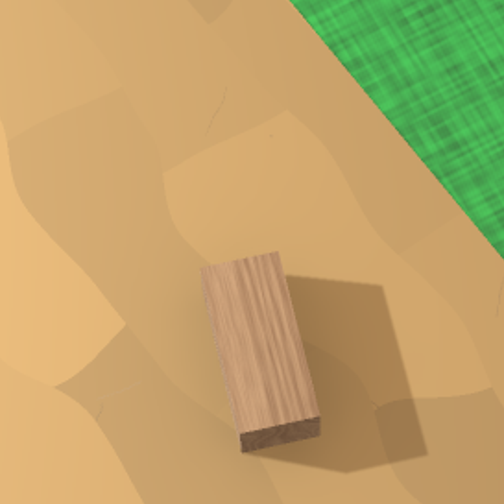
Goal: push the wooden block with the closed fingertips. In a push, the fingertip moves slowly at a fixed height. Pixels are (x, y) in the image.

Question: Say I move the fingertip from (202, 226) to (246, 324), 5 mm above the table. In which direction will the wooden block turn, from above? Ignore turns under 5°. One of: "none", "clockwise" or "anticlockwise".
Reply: none
